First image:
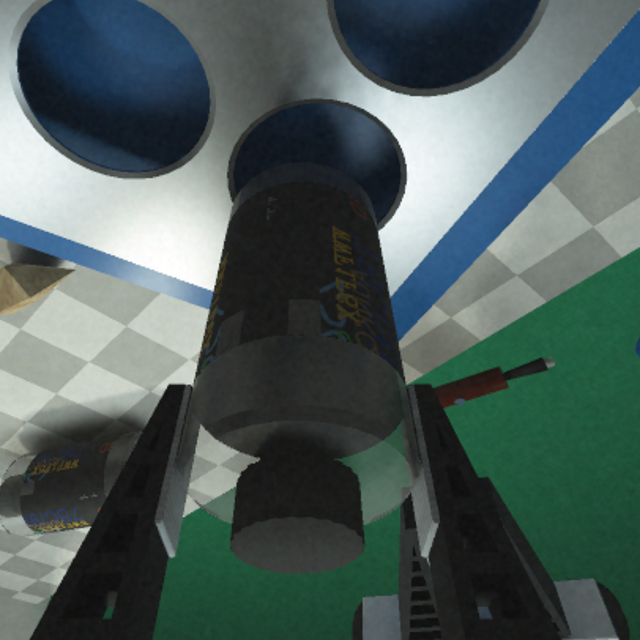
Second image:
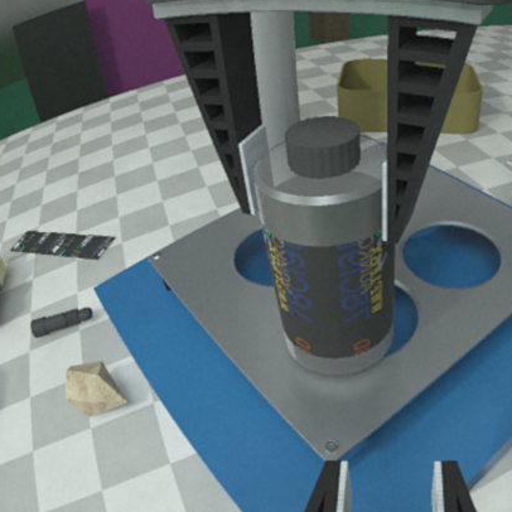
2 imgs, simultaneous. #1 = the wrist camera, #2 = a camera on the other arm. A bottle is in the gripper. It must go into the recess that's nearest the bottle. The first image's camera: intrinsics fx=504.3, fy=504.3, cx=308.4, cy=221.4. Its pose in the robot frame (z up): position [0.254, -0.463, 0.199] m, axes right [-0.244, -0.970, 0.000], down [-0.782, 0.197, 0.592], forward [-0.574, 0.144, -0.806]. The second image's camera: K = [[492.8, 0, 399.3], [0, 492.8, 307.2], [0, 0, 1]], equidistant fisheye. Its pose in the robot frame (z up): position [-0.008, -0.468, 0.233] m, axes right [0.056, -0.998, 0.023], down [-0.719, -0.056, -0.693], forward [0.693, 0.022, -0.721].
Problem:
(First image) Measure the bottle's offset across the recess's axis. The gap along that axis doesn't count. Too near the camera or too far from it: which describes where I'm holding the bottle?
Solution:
Too far from it.
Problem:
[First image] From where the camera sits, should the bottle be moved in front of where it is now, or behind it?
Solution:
in front
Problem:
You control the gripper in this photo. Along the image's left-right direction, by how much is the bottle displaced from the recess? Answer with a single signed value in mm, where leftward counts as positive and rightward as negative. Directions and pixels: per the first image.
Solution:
+5 mm
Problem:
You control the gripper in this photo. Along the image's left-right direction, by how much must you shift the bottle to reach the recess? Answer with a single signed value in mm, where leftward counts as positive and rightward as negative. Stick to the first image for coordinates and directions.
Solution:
-5 mm
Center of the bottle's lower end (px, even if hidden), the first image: (302, 222)
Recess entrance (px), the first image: (317, 183)
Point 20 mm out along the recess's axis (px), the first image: (318, 217)
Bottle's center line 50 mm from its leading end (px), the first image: (301, 324)
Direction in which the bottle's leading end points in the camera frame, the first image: [0.00, -0.59, 0.81]
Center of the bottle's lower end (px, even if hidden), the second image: (339, 334)
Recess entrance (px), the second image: (361, 313)
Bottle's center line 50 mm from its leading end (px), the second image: (332, 256)
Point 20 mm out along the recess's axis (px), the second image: (359, 285)
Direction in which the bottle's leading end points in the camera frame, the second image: [-0.02, 0.69, 0.72]
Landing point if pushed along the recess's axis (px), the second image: (339, 334)
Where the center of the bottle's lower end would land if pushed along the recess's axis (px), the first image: (302, 221)
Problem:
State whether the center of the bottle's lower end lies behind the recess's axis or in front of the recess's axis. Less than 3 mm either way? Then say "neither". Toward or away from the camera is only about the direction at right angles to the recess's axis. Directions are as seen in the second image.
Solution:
In front
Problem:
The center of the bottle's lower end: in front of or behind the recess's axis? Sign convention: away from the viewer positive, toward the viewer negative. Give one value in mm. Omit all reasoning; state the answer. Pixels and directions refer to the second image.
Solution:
-13
